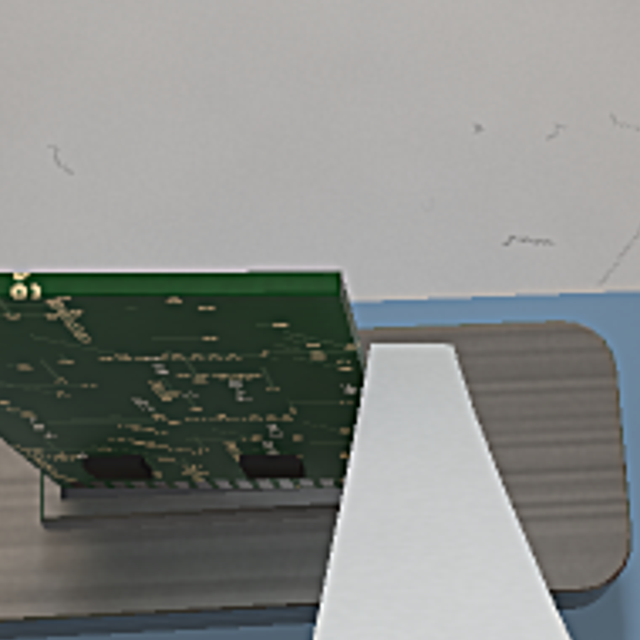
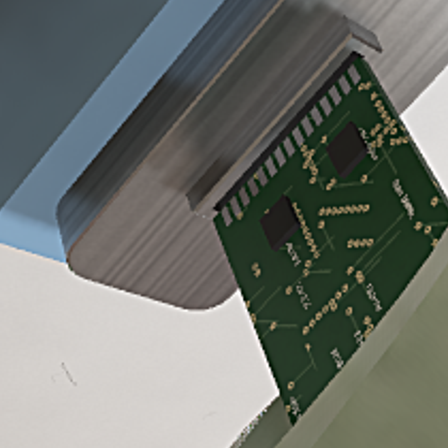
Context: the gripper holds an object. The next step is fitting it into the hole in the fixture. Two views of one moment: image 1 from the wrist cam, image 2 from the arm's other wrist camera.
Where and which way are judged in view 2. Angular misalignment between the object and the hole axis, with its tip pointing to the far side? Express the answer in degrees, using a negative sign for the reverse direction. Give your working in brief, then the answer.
If it were straight, the object would be seen about 43° from end-on
It's seen about 38° from end-on
Its back end leans 43 - 38 = 5° to the near side, so its tip points to the far side
=> 5
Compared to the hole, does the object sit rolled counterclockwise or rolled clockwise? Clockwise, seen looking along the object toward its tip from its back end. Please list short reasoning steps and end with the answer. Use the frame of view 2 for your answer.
Across its tip, its midline runs from (216, 220) to (362, 58)
Matched to the hole, that would run from (222, 223) to (357, 54)
So it's rolled about 4° clockwise
=> clockwise
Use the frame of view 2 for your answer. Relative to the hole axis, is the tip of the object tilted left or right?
left
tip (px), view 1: (229, 480)
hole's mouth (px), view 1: (230, 481)
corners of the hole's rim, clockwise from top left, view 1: (59, 479), (398, 463), (399, 484), (59, 500)
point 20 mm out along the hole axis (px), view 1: (219, 428)
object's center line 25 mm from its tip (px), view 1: (189, 425)
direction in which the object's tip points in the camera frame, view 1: [0.02, 0.24, 0.97]
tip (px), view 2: (287, 141)
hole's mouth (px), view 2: (286, 135)
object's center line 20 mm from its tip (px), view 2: (329, 228)
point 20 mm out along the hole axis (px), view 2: (324, 232)
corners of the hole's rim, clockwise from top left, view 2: (353, 50), (364, 56), (223, 213), (211, 209)
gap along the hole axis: 1.6 mm
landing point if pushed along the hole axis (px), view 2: (285, 134)
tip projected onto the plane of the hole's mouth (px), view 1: (230, 484)
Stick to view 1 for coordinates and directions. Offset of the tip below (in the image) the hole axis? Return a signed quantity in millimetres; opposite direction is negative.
0.2
